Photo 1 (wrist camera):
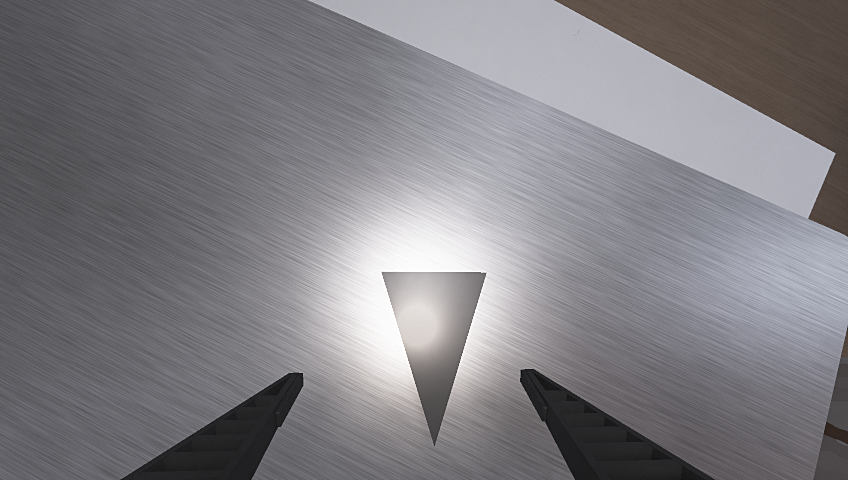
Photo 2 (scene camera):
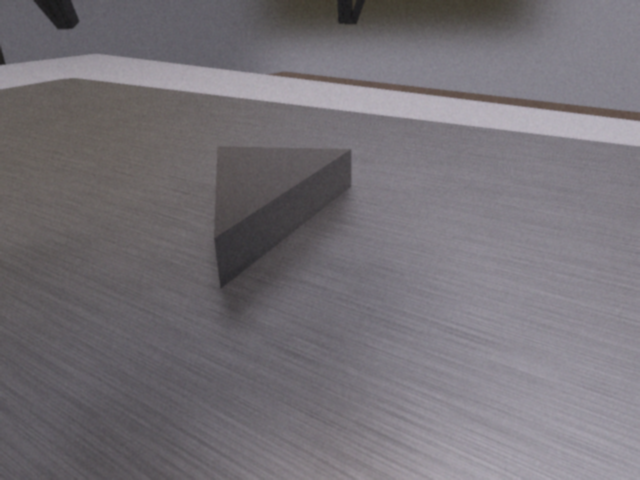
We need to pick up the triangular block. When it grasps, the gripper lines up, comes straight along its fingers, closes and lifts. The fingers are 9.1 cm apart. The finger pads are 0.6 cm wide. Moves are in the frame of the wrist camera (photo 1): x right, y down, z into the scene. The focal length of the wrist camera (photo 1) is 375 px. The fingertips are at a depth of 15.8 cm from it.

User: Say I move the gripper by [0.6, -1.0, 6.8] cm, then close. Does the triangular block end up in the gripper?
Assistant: Yes

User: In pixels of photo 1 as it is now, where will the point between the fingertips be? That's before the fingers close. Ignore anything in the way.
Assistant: [426, 318]

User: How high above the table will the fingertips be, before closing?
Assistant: 1.1 cm
